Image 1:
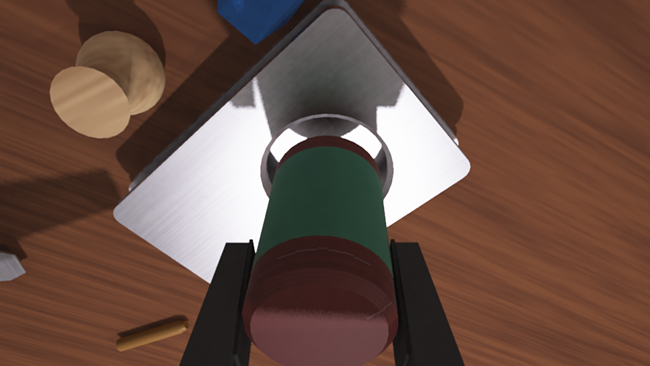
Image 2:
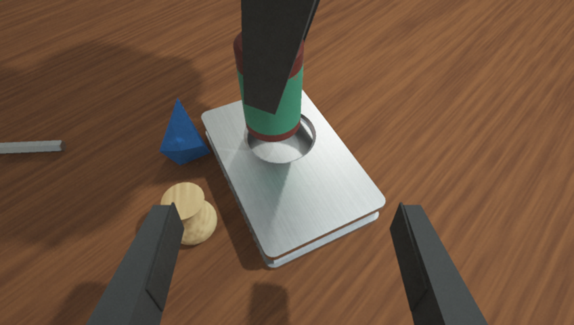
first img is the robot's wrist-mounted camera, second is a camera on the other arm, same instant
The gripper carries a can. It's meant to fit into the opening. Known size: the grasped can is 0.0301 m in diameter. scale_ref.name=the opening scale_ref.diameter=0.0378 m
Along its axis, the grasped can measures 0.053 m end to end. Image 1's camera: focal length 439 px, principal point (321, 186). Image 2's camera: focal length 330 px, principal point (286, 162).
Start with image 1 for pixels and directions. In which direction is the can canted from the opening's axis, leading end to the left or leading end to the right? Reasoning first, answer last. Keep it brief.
Leading end at (327, 178)
50 mm back along its center line: (319, 320)
If it were straight, that would be at (330, 321)
The difference has a component of 10.8 px to the left
At about 5.15 px/mm, that's 10.8 / 5.15 = 2.1 mm
Its tail end leans asin(2.1 / 50) = 2° that way, so its leading end points to the right
Final answer: right
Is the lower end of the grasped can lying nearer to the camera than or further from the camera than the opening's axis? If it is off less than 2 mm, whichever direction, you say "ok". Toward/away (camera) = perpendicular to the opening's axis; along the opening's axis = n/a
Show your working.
Image 1: leading end at (327, 178), opening at (326, 175)
Image 2: leading end at (273, 122), opening at (280, 133)
Let g be the gap along the axis, d the offset away from image 1's camera, and s the offset to the right in image 1
s ≈ 0.2 mm
In image 1 it looks 1.0 mm out along the axis: 0.55 g + 0.84 d = 1.0
In image 2 it looks 6.1 mm out along the axis: 0.66 g - 0.2 d + 0.73 s = 6.1
Solving: g = 7.8 mm, d = -3.9 mm
Final answer: nearer
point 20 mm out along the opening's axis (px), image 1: (327, 215)
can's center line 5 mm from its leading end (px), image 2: (272, 116)
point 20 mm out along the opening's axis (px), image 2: (279, 108)
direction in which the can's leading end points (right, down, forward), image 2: [0.00, 0.56, 0.83]
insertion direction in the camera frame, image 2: [-0.01, 0.59, 0.81]
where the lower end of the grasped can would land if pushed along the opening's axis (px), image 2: (273, 132)
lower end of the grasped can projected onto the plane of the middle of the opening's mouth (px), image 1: (327, 164)
